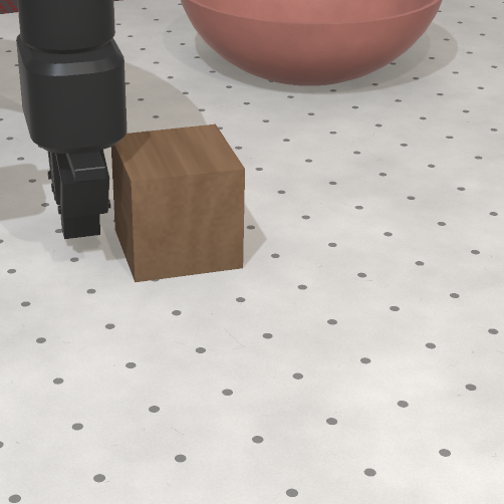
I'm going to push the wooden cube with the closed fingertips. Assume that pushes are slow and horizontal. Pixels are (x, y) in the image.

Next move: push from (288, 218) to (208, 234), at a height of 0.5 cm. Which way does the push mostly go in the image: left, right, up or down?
left

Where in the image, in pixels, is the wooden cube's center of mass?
(176, 201)

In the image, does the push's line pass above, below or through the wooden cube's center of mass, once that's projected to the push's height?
Through it

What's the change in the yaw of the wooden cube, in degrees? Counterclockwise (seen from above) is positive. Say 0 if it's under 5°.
0
